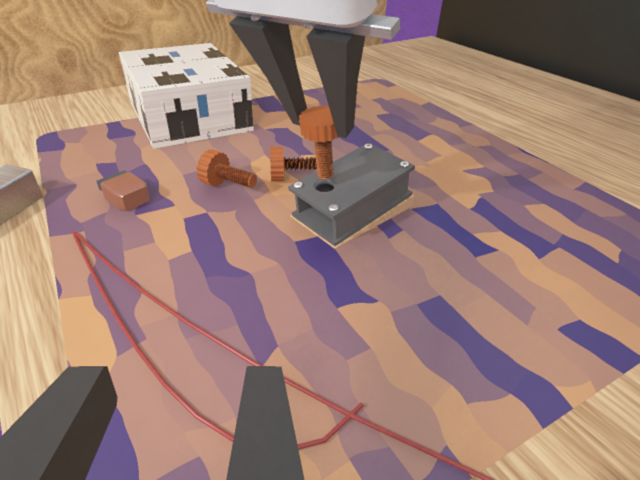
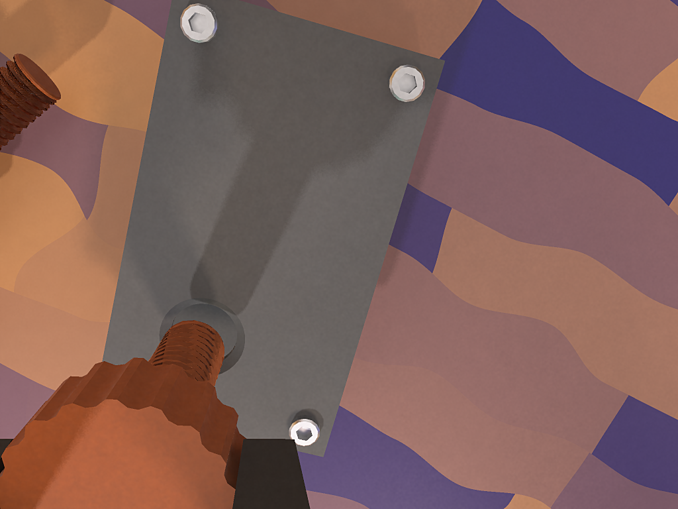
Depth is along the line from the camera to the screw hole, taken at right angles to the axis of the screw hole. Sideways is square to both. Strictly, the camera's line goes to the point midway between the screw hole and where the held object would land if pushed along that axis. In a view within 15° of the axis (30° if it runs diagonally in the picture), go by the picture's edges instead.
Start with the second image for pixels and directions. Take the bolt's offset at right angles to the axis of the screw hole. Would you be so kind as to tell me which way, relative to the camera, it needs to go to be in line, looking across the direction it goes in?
Away from the camera

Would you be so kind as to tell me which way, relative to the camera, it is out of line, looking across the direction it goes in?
Toward the camera

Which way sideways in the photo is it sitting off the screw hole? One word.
left
